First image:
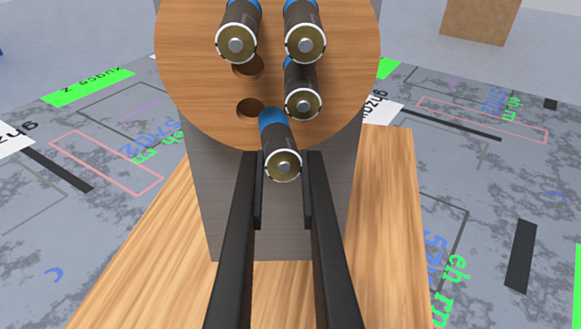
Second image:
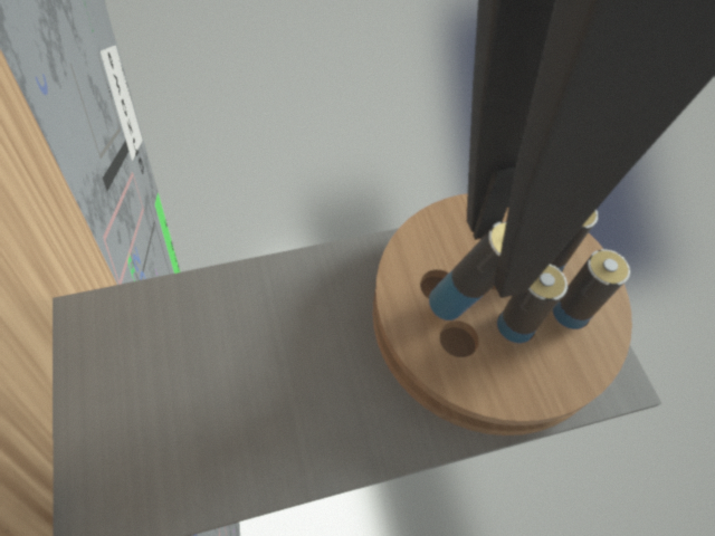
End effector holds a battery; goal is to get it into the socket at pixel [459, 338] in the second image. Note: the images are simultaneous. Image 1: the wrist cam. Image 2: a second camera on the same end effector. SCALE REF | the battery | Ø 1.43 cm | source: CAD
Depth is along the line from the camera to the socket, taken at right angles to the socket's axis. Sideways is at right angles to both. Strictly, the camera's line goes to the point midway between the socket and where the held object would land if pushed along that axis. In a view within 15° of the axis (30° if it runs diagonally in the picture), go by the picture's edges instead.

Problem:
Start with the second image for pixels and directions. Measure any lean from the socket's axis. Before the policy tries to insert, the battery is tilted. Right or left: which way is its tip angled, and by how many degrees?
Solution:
Left, 13 degrees
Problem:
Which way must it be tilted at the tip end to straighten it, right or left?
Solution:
right
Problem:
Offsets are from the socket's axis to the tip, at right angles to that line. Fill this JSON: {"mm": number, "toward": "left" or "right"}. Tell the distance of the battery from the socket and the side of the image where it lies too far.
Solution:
{"mm": 10.0, "toward": "left"}
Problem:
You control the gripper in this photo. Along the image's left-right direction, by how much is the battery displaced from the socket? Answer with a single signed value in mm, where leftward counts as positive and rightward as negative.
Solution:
+10.0 mm
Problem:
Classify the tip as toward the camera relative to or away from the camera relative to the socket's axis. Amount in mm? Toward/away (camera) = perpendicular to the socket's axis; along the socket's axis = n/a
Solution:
away, 8.7 mm
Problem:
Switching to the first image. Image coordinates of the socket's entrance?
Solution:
(298, 111)
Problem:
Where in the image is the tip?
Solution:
(272, 119)
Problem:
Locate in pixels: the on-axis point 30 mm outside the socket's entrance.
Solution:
(300, 146)
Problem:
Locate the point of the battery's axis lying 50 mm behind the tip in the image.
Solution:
(283, 166)
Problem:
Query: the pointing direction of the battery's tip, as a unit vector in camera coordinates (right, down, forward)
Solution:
[-0.14, -0.46, 0.87]
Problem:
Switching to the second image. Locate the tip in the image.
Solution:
(445, 303)
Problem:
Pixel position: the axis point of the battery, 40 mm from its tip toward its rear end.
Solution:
(495, 256)
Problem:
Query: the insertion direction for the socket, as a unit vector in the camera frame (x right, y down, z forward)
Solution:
[-0.04, 0.50, 0.86]
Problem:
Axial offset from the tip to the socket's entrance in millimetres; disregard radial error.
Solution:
5.4 mm
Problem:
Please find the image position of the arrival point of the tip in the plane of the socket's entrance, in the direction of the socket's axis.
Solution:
(443, 309)
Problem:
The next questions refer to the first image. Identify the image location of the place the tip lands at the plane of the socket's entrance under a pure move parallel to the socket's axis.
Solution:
(272, 114)
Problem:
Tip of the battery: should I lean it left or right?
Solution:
Right.
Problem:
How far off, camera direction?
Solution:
1.6 mm too far from the camera.
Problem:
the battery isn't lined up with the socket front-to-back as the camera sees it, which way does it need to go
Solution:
forward, toward the camera
